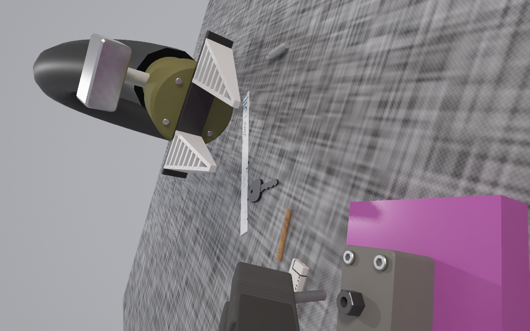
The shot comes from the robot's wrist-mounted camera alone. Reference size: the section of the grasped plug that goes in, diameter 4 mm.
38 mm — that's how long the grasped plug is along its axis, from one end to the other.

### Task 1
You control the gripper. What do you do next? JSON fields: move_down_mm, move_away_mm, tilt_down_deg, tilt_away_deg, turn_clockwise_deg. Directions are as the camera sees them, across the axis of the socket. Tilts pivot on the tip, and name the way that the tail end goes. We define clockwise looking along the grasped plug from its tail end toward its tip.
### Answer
{"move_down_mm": 2.1, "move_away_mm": 1.8, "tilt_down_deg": -8, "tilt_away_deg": -1, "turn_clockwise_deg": 0}
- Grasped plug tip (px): [324, 294]
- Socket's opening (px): [343, 302]
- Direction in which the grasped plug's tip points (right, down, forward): [0.88, 0.11, 0.47]
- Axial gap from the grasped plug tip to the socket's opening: 11.7 mm
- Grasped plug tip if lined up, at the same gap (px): [321, 300]
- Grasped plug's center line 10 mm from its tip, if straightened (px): [303, 293]
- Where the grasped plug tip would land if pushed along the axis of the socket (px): [346, 296]
